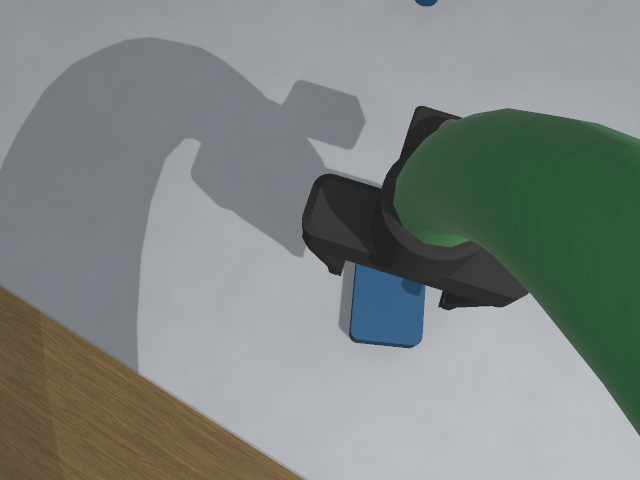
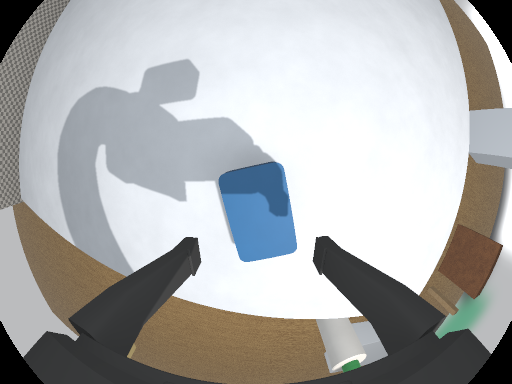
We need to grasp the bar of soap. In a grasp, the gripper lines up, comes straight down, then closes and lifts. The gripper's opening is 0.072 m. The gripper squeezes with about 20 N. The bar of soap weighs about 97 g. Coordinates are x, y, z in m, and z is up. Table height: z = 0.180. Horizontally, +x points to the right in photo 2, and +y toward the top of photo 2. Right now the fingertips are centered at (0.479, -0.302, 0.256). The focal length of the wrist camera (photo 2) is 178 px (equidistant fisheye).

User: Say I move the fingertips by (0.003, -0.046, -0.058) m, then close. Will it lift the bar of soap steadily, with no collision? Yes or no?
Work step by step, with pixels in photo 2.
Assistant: Open fingertips: (224, 260) and (294, 260)
Their height above the table: 0.018 m
Way in: clear.
The fingers overlap it by 0.007 m from their tips.
They meet a corner or a slope.
That's too steep for friction to hold.
Answer: No
